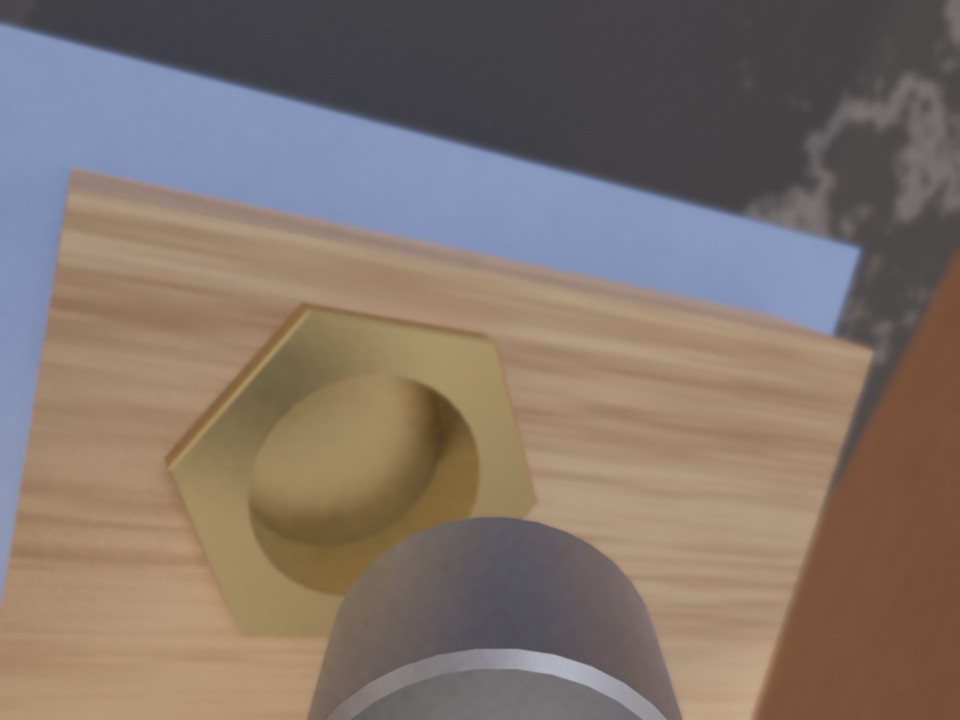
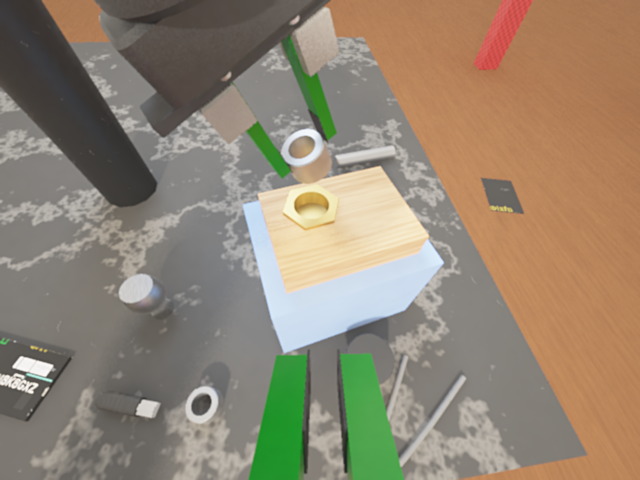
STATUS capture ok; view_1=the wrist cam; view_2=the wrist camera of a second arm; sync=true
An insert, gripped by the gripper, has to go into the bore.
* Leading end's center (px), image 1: (492, 667)
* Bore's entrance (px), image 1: (369, 488)
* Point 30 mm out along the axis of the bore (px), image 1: (453, 611)
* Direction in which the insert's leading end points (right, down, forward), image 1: [0.00, -0.28, 0.96]
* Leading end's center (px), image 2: (311, 166)
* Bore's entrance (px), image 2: (311, 204)
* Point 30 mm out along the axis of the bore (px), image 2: (311, 176)
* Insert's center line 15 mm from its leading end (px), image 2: (304, 151)
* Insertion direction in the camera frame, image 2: [-0.03, 0.56, 0.83]
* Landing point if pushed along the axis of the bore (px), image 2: (311, 204)
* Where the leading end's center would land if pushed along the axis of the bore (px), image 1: (369, 488)
